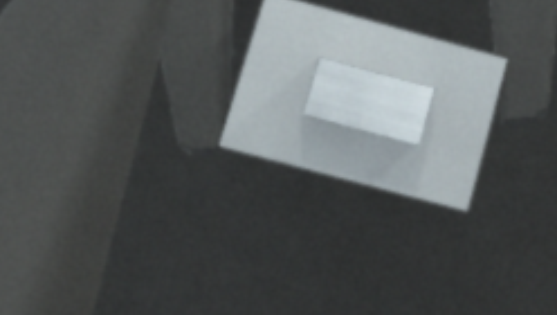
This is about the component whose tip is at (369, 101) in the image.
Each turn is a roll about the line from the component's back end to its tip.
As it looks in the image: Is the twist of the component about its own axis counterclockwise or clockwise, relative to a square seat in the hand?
clockwise
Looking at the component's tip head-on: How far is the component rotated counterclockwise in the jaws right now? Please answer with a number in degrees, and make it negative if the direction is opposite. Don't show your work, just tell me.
-20
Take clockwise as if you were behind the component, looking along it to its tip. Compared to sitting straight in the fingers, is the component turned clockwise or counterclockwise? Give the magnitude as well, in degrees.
counterclockwise, 20°
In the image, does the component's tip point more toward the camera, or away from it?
toward
